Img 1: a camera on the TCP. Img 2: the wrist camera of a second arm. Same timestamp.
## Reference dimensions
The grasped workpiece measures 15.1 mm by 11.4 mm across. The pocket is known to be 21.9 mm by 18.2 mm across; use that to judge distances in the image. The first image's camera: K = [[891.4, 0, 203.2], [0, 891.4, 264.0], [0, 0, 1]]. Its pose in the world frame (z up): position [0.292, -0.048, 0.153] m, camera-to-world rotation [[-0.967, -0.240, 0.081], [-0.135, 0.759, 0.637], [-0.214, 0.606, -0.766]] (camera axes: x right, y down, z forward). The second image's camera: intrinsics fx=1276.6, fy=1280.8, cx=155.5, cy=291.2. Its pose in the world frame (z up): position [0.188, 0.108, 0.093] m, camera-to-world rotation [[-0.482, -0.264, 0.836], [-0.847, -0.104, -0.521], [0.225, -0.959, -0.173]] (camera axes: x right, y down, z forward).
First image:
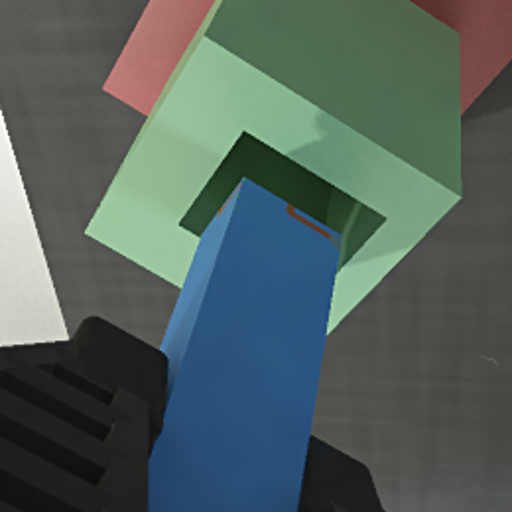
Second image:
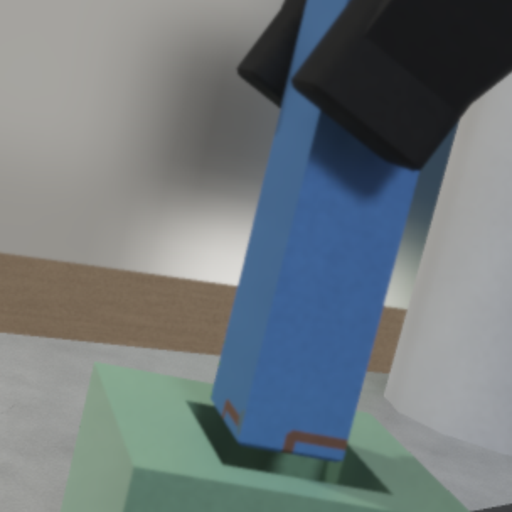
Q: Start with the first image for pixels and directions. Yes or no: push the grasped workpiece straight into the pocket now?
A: Yes. It's lined up and straight, so slide it straight in.
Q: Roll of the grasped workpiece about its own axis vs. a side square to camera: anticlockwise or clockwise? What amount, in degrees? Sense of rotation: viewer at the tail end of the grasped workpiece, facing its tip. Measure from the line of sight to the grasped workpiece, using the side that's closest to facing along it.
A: Clockwise, 19.6°
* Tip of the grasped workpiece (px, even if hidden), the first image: (271, 232)
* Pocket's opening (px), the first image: (279, 221)
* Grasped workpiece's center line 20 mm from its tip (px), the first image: (244, 333)
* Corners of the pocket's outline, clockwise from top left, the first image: (243, 130), (387, 218), (310, 302), (177, 224)
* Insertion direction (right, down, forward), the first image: [0.21, -0.61, 0.77]
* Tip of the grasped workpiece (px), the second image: (272, 431)
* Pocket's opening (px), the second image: (282, 444)
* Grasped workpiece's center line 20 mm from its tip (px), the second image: (317, 253)
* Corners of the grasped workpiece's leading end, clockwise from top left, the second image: (213, 404), (301, 420), (336, 462), (240, 445)
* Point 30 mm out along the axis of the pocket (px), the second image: (352, 174)
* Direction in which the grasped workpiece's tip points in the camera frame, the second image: [-0.22, 0.96, 0.18]
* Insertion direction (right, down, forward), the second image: [-0.22, 0.96, 0.17]
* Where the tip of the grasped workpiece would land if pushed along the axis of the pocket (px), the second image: (270, 441)
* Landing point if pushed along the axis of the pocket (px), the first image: (272, 227)
